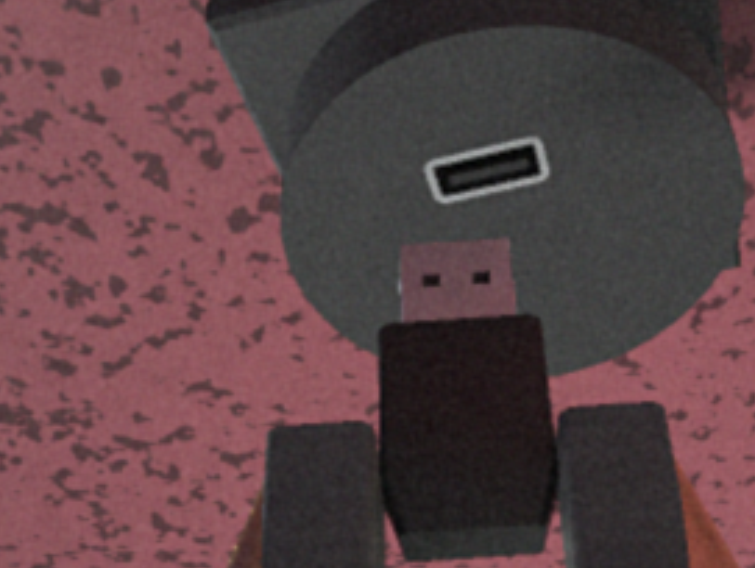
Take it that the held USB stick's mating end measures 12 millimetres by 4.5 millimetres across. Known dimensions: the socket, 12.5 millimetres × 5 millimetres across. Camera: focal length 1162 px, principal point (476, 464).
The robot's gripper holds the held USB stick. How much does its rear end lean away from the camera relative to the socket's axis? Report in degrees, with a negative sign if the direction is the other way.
3
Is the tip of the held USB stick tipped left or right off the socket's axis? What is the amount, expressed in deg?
0 degrees
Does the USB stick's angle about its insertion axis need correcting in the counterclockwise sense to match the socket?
Yes.
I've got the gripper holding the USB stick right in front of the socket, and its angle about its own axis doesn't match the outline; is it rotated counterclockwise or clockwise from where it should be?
It's rotated 12° clockwise from where it should be.
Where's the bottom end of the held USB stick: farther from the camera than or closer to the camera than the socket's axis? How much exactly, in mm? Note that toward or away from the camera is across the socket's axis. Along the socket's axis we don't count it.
1.5 mm closer
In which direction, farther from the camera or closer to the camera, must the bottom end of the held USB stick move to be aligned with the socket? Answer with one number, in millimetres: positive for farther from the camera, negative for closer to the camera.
1.5
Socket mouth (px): (487, 170)
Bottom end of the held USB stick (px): (454, 254)
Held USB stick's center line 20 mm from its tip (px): (464, 399)
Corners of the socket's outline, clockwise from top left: (431, 166), (534, 142), (542, 174), (442, 197)
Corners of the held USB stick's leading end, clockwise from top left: (398, 243), (509, 236), (509, 265), (402, 272)
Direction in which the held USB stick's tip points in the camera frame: [-0.06, -0.83, 0.55]
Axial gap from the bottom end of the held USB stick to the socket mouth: 15.3 mm
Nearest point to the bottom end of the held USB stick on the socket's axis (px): (495, 261)
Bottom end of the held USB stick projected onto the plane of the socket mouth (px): (449, 163)
